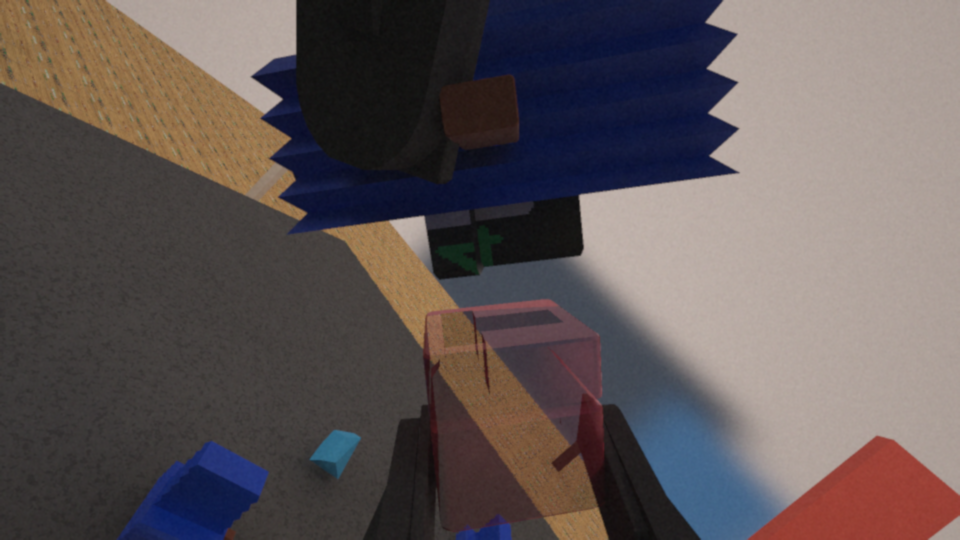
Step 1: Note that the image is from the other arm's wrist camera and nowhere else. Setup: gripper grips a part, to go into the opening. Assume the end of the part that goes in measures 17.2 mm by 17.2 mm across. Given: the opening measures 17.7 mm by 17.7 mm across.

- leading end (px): (512, 259)
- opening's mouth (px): (499, 321)
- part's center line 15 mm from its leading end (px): (498, 139)
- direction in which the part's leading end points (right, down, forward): [0.14, 0.97, 0.18]
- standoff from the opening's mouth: 1.06 cm
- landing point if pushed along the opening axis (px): (518, 337)

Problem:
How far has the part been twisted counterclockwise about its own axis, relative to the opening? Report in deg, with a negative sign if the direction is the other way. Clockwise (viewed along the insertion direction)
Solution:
-12.8

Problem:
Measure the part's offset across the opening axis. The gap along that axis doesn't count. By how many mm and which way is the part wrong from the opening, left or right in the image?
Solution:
2.4 mm right

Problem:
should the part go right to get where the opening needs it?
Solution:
no

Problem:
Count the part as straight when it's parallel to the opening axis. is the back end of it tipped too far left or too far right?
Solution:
left

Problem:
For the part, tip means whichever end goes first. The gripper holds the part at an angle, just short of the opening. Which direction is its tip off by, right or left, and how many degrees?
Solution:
Right, 3.2 degrees

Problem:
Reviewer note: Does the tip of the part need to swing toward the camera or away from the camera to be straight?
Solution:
The tip needs to swing 1.9° toward the camera.

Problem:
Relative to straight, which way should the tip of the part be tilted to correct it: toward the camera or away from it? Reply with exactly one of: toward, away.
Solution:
toward

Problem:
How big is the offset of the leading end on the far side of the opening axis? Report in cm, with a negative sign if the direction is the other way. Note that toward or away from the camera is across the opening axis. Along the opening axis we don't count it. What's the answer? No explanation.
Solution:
-0.81

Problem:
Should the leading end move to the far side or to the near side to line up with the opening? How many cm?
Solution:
0.81 cm to the far side
